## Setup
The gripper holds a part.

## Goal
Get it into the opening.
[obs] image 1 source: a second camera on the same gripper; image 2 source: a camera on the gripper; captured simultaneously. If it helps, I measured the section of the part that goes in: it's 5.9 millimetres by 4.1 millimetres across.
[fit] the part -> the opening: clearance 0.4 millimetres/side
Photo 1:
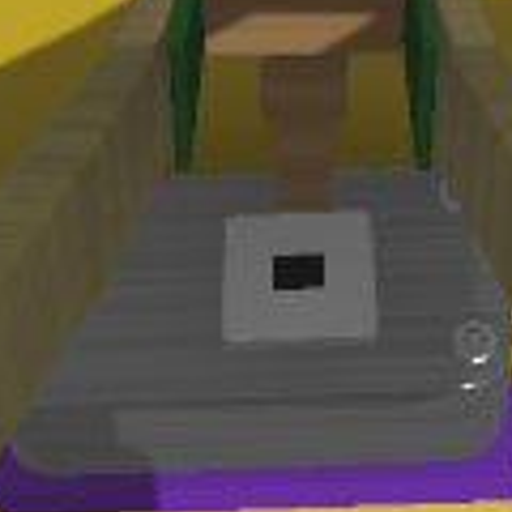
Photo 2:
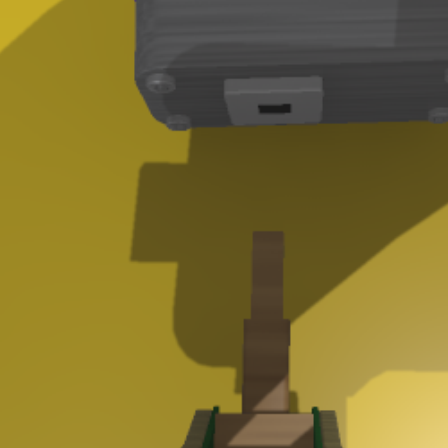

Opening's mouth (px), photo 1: [298, 271]
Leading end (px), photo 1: [304, 193]
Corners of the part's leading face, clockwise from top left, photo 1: [277, 177], [330, 177], [331, 209], [277, 209]
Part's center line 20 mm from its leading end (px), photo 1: [303, 87]
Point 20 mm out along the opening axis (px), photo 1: [291, 189]
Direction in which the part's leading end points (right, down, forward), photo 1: [0.00, 0.68, 0.73]
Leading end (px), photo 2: [268, 233]
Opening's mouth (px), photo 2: [274, 109]
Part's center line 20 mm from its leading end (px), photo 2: [266, 337]
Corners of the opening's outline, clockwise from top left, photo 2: [257, 105], [291, 104], [291, 113], [259, 114]
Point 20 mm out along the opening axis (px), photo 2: [277, 202]
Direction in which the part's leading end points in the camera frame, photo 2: [0.01, -0.98, 0.20]
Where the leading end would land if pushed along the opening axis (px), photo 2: [265, 99]
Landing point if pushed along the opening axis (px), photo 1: [312, 308]
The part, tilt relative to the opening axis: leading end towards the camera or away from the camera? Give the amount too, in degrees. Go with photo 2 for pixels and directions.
Towards, 0.2°
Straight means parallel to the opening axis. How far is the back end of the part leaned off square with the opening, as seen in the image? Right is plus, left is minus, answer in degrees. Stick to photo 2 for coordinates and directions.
-2.1°
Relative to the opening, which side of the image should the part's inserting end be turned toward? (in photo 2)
Left
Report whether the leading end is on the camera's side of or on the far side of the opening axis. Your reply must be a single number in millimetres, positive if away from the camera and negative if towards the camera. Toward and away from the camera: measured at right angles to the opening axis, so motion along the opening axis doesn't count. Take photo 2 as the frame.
-5.1
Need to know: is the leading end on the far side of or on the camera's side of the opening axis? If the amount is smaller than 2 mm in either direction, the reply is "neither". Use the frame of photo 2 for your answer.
Camera's side
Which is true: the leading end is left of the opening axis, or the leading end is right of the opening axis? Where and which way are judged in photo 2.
Left
